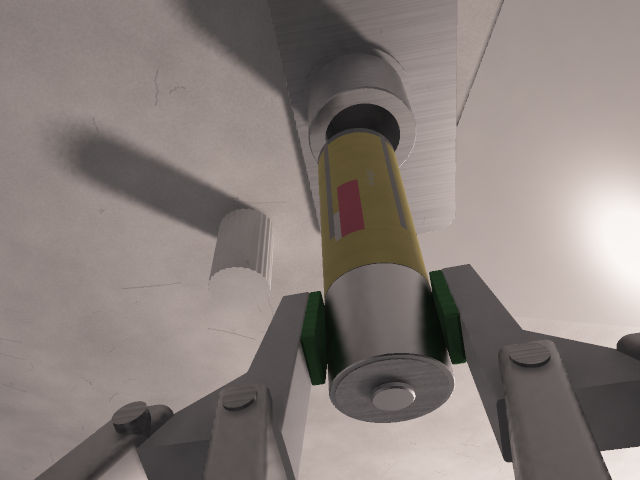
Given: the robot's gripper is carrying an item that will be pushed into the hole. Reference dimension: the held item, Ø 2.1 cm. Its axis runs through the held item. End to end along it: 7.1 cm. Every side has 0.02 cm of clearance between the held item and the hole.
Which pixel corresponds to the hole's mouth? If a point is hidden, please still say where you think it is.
(362, 138)

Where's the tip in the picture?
(356, 161)

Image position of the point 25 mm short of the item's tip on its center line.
(365, 220)

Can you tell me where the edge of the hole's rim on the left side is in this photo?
(325, 144)

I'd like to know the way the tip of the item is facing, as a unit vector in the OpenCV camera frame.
[-0.03, -0.66, 0.75]

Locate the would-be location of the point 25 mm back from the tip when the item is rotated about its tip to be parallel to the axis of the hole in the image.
(364, 220)

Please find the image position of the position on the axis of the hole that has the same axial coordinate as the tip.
(366, 158)

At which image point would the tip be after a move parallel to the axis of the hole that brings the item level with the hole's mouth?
(353, 141)

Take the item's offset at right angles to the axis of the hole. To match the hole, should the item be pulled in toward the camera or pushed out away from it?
Pulled in

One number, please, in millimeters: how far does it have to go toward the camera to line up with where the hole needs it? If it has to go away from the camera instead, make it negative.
+0.6 mm
